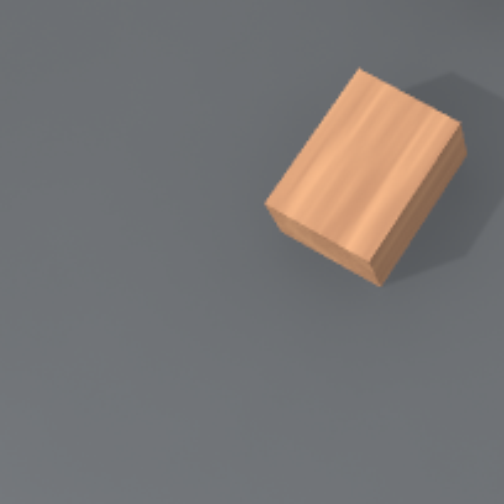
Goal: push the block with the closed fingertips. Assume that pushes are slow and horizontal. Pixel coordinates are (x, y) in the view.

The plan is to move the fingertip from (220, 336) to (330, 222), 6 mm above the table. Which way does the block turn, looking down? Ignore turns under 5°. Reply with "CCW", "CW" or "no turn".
no turn
